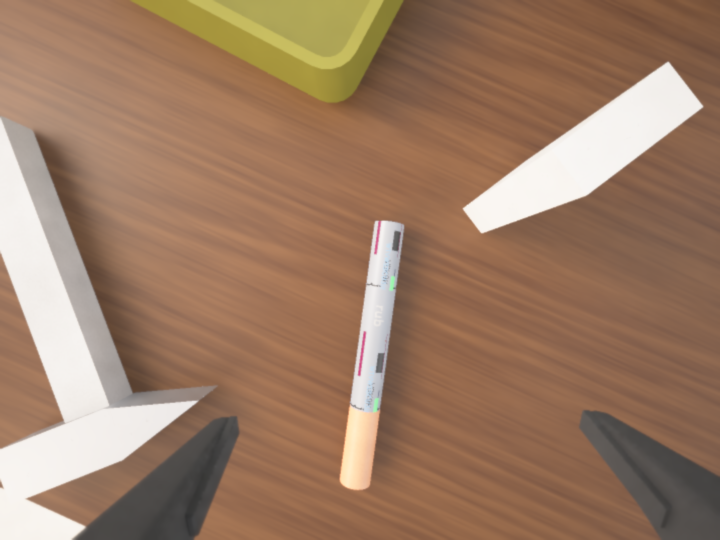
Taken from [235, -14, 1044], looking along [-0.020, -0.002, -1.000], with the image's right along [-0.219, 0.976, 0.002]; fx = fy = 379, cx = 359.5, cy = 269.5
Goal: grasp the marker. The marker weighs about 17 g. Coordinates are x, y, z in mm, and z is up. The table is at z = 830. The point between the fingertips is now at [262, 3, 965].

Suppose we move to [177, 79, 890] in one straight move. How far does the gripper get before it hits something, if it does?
About 130 mm

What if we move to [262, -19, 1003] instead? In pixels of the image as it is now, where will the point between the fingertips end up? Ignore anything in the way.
[257, 513]

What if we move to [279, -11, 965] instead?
[326, 487]

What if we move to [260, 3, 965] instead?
[411, 413]

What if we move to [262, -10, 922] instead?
[352, 361]

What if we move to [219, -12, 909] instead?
[374, 236]

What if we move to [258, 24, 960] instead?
[503, 421]
